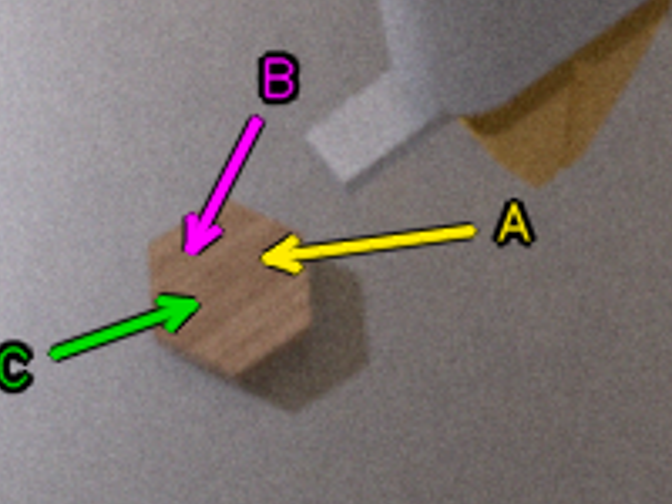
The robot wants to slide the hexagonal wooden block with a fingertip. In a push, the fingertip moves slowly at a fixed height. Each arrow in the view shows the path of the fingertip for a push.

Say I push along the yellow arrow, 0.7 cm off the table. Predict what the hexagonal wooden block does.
It slides, and turns counterclockwise by about 30° (seen from above).
